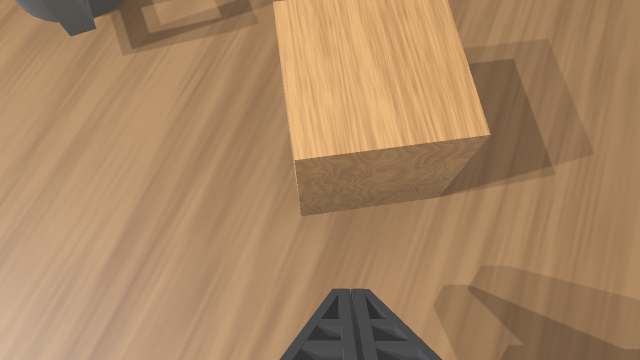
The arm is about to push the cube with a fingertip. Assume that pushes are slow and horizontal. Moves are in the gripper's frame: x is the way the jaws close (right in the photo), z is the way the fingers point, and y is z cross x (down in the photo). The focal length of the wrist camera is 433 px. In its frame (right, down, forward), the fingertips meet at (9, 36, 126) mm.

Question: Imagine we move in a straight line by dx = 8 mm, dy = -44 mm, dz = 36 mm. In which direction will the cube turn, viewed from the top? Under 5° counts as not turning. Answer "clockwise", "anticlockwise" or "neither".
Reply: neither

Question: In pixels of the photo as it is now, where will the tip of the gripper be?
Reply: (370, 128)

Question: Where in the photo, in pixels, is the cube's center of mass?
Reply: (365, 110)

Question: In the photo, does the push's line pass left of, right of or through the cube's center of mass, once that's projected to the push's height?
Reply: Through it
